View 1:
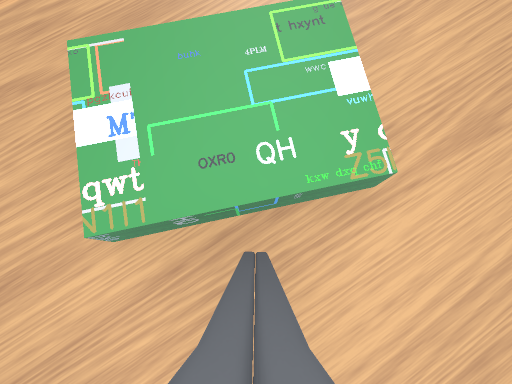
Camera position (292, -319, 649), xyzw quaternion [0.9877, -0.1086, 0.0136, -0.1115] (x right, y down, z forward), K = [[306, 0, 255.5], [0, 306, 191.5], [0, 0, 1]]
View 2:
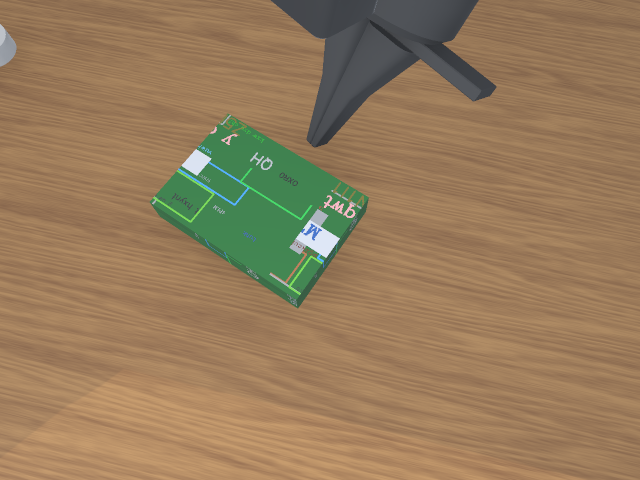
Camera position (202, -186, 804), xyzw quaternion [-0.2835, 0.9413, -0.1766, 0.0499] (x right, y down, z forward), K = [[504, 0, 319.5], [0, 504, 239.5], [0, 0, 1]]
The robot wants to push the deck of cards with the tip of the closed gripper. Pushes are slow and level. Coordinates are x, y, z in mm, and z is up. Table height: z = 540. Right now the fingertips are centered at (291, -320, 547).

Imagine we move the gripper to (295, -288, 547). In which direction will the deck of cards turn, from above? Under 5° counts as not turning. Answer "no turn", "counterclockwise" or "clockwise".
no turn

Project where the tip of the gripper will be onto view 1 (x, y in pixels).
(244, 172)
